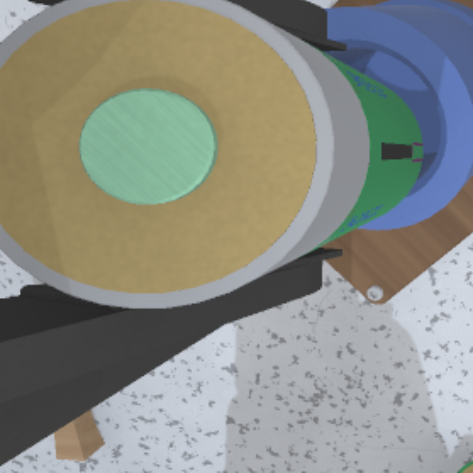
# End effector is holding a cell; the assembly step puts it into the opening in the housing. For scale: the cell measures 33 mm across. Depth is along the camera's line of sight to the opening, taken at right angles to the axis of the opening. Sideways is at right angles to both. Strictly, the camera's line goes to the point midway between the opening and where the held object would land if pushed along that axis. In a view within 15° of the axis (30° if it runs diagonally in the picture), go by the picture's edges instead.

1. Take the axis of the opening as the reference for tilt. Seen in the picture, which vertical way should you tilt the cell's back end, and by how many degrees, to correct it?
Down, 9°
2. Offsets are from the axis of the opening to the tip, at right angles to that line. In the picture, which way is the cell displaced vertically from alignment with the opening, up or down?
Down
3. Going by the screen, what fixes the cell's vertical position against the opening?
Bring it higher
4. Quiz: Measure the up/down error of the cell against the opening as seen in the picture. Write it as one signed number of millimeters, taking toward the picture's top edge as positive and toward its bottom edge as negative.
-3 mm
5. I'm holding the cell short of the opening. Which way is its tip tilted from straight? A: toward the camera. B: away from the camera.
B
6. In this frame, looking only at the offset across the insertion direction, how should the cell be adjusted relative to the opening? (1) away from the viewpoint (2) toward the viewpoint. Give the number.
2
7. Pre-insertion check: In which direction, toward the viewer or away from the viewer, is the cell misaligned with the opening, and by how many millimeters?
Away from the viewer, 2 mm
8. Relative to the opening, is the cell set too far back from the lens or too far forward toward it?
Too far back from the lens, 2 mm.
